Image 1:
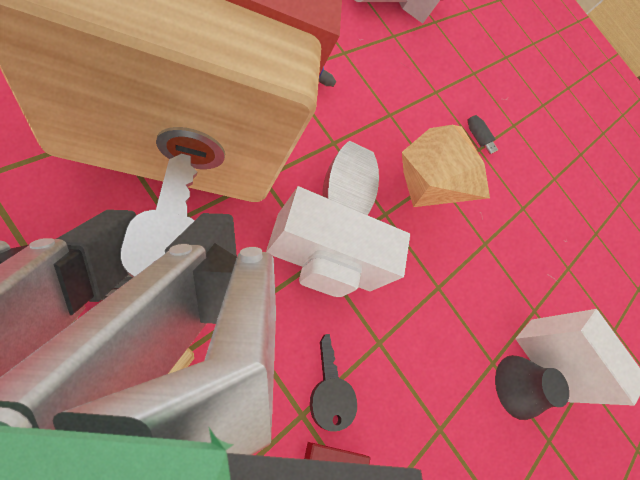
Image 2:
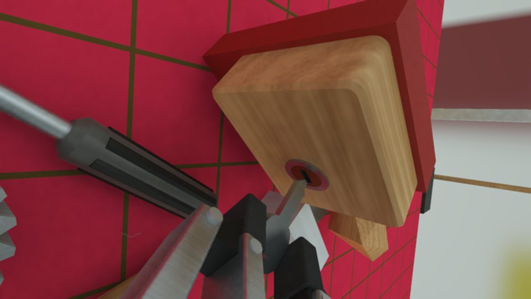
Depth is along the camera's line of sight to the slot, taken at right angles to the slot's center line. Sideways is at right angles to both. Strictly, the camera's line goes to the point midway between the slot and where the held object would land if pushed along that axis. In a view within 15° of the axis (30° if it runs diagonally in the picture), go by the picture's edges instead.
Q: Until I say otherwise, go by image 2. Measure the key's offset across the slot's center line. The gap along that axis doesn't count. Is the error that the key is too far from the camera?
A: No
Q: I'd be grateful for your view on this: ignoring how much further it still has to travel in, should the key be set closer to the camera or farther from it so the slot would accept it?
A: farther
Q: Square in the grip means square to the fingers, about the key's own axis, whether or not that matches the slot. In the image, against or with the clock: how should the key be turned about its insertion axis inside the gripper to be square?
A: against the clock
